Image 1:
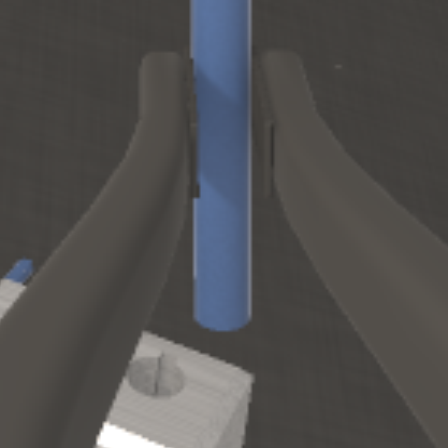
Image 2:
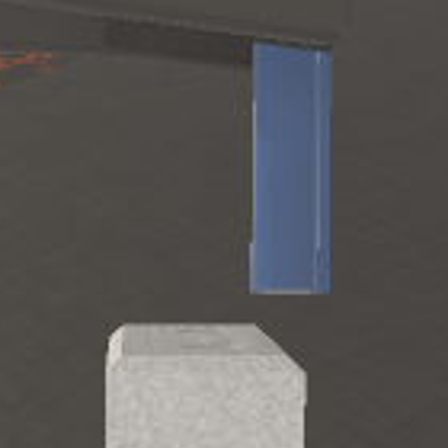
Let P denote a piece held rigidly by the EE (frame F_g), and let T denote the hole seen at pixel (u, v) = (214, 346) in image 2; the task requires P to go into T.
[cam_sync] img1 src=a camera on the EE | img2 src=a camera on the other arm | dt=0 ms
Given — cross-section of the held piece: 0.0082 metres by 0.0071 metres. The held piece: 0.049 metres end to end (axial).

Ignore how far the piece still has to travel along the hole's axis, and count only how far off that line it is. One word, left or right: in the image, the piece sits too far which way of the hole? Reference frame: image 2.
right

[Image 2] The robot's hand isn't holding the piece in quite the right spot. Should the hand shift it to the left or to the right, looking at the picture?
It should shift it to the left.

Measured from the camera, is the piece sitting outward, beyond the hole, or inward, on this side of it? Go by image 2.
Inward

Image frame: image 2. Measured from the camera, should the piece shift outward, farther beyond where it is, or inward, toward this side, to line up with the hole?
Outward

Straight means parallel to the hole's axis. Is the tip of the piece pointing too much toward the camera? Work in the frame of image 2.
Yes

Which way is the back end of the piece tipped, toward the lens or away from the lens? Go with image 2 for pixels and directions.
Away from the lens
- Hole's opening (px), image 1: [155, 377]
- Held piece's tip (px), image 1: [222, 314]
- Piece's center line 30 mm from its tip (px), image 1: [221, 87]
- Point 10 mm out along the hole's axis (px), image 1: [165, 306]
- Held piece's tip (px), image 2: [284, 291]
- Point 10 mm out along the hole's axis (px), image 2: [214, 257]
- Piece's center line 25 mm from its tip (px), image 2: [286, 63]
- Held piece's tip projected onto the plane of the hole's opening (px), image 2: [283, 351]
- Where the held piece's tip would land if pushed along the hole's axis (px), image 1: [216, 359]

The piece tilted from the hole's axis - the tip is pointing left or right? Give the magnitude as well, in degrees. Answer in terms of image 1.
Right, 8°

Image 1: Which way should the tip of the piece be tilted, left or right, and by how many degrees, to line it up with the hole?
Left, 8 degrees

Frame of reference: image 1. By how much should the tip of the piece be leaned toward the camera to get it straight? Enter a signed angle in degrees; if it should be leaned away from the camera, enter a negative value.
-3°

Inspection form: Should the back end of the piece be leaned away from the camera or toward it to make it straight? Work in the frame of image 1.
The back end should be leaned 3° toward the camera.
